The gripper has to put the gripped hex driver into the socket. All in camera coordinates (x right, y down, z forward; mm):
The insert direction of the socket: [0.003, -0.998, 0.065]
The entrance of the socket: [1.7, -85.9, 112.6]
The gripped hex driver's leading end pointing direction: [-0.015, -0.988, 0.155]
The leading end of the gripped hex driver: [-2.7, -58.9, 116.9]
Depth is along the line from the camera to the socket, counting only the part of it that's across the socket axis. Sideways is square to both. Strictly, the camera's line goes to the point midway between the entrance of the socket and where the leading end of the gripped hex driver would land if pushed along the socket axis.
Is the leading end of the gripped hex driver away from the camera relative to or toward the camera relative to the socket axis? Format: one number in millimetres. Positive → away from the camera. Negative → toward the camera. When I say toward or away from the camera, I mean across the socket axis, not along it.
6
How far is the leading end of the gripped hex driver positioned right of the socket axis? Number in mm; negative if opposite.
-4
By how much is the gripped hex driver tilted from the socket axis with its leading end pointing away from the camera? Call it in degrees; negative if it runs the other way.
5
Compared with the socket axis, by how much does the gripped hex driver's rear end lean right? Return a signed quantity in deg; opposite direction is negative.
1
